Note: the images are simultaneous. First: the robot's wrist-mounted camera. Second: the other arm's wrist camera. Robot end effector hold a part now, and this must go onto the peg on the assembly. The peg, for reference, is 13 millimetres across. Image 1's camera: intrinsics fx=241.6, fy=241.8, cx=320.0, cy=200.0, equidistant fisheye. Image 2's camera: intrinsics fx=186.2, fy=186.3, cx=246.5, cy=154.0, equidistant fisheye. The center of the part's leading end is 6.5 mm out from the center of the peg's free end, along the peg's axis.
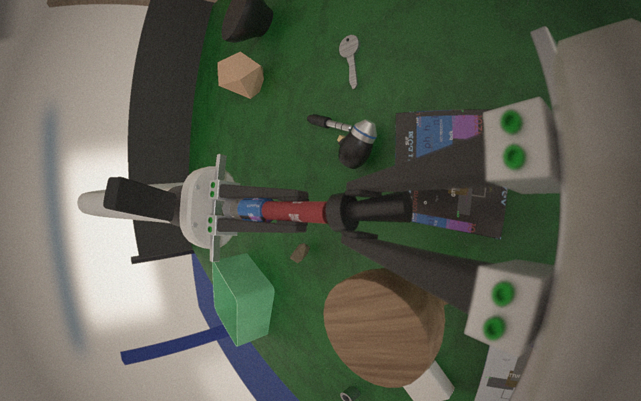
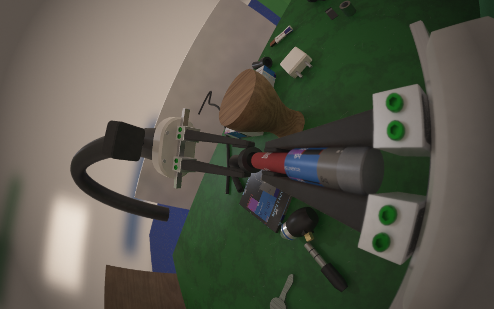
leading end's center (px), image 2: (253, 159)
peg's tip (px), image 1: (328, 212)
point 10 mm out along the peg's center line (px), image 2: (253, 160)
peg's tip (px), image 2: (258, 160)

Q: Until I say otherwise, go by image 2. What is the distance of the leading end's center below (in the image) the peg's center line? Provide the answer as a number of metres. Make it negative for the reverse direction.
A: -0.0001
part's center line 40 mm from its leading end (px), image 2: (236, 162)
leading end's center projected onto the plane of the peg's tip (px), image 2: (257, 160)
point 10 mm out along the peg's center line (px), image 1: (343, 213)
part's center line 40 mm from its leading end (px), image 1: (405, 206)
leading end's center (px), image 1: (336, 213)

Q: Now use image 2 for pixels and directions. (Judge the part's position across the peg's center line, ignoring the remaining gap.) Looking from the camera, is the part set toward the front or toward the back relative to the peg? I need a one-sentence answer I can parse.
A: It is set toward the front.

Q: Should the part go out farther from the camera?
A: Yes

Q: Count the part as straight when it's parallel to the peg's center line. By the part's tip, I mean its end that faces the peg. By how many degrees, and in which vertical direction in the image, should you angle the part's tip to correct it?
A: 6° down
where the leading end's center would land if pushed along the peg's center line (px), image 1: (327, 212)
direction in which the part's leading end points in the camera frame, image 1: [-0.80, 0.11, 0.60]
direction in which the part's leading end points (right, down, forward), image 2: [0.41, -0.09, -0.91]

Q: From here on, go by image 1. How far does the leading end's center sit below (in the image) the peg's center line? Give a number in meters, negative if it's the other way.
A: 0.0000

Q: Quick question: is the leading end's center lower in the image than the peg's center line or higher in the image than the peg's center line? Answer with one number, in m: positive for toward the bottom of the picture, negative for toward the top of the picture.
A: 0.0000

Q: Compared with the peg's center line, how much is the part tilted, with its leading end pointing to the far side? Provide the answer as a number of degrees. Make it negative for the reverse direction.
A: 2

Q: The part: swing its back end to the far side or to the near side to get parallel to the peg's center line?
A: far side
